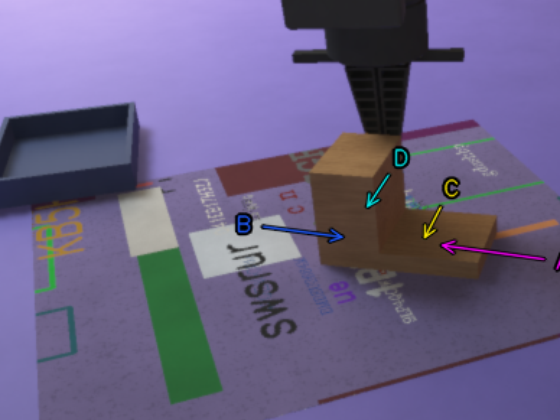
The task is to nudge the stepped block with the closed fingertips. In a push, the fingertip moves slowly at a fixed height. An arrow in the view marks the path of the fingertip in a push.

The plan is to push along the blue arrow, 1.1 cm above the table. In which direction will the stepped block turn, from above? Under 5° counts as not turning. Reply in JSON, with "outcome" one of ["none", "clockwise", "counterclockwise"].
{"outcome": "counterclockwise"}
